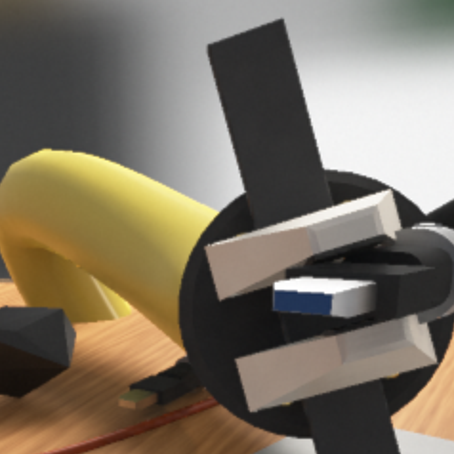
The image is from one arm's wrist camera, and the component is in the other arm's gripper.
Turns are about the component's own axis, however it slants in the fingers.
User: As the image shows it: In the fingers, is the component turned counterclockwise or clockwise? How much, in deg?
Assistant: Clockwise, 20.6 degrees

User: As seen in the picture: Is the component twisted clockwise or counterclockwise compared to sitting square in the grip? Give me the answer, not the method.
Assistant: Clockwise

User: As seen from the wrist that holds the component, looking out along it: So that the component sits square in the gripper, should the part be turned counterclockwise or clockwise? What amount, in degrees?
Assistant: Clockwise, 20.6 degrees
